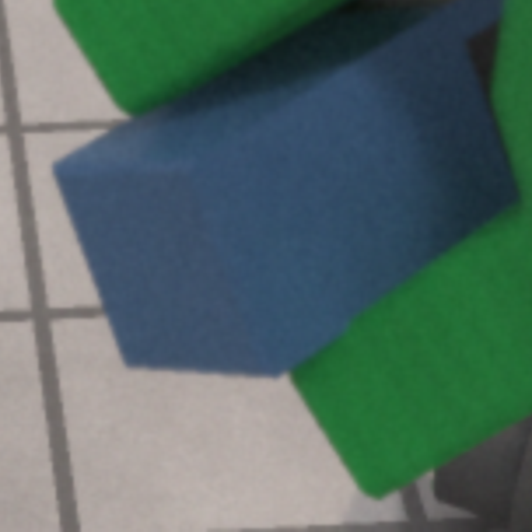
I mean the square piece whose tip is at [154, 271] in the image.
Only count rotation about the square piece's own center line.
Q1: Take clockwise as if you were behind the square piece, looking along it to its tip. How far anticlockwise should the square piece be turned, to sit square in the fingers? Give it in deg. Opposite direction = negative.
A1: -21

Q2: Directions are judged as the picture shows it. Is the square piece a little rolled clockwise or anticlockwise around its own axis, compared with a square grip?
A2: Clockwise

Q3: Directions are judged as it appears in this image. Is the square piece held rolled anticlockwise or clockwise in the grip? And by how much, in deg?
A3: Clockwise, 21°
